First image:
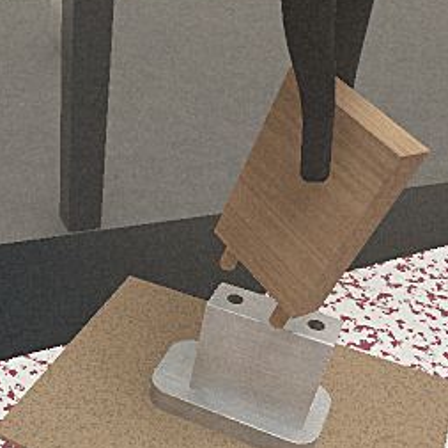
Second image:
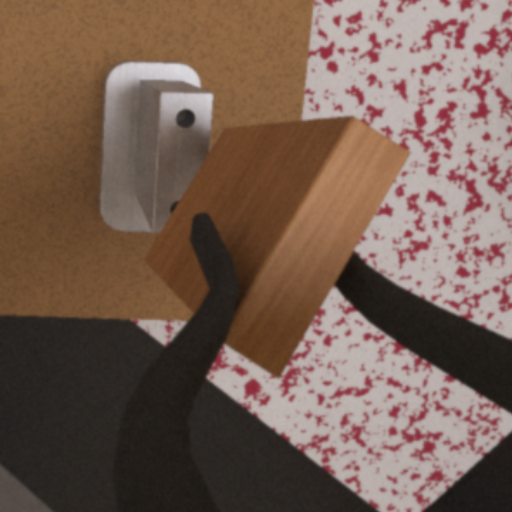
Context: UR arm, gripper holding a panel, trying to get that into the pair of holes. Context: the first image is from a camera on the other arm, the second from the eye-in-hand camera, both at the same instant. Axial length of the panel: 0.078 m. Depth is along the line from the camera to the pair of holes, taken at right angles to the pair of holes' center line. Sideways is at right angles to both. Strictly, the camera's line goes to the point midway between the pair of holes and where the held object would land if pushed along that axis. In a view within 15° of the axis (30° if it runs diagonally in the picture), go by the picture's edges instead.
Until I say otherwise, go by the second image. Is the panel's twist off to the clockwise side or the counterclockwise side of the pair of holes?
clockwise

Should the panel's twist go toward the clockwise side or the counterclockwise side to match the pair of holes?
counterclockwise

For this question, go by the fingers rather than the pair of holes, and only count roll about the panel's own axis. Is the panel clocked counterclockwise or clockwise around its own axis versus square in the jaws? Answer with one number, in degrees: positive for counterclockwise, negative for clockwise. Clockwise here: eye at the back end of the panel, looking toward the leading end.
-31

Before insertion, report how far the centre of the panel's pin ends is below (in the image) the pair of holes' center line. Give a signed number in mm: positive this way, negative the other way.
10.6

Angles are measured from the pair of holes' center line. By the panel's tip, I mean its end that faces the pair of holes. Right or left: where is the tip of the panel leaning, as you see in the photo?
left

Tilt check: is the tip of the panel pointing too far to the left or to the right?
left

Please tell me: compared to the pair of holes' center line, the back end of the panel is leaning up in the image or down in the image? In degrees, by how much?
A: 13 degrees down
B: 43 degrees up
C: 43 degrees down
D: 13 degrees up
D

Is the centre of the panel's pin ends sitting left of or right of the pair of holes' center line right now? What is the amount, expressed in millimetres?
1.5 mm right

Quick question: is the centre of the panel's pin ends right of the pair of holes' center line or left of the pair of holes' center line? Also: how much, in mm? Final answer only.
1.5 mm right
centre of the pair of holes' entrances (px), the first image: (274, 311)
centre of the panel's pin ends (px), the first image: (250, 293)
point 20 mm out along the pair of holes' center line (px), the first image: (287, 268)
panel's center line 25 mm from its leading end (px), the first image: (278, 244)
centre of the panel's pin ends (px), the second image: (189, 199)
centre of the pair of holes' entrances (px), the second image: (182, 164)
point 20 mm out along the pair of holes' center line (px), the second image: (197, 181)
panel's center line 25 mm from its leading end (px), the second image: (215, 209)
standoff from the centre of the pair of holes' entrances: 5.7 mm
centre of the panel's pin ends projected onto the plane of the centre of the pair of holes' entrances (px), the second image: (185, 194)
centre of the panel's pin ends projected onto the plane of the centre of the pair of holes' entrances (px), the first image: (247, 305)
